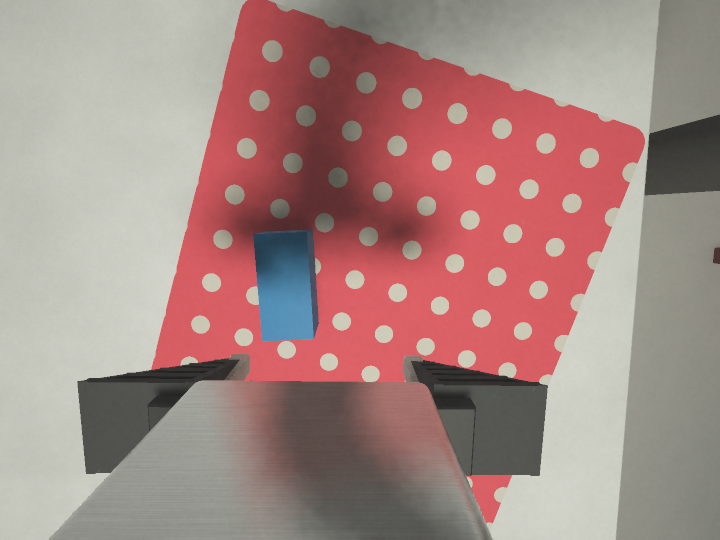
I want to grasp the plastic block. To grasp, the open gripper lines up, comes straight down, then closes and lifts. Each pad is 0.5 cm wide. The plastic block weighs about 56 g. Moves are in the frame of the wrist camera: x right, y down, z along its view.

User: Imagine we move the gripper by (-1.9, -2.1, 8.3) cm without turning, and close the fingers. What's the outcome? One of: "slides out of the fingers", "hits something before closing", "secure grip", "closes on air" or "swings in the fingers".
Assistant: secure grip

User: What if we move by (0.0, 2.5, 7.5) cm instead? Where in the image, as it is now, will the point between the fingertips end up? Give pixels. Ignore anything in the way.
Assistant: (337, 375)

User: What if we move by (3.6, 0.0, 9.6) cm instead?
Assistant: (394, 328)

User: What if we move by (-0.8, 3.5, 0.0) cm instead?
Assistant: (308, 448)

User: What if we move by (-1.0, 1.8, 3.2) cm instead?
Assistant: (311, 384)
